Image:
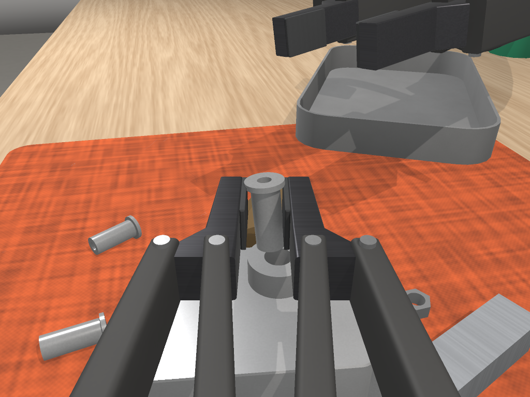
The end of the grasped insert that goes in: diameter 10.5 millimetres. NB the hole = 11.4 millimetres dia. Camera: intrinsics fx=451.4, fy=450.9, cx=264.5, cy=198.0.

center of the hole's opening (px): [278, 256]
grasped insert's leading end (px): [270, 244]
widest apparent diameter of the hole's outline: 28 px
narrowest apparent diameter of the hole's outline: 18 px
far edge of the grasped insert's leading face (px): [271, 237]
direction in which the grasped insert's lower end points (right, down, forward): [0.09, 0.90, 0.43]
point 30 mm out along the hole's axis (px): [279, 192]
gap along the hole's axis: 12.6 mm
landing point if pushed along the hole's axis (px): [270, 270]
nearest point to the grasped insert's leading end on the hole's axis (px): [278, 231]
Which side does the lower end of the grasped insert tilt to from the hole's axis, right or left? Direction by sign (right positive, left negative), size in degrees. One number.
5
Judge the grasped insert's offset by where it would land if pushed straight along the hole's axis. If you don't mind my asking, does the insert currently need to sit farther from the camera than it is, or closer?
farther
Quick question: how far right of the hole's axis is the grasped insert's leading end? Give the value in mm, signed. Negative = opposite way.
-3.0
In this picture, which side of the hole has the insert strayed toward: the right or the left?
It has strayed toward the left.
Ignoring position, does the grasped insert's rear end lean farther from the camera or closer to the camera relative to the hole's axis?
farther
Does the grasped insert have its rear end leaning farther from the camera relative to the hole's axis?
yes
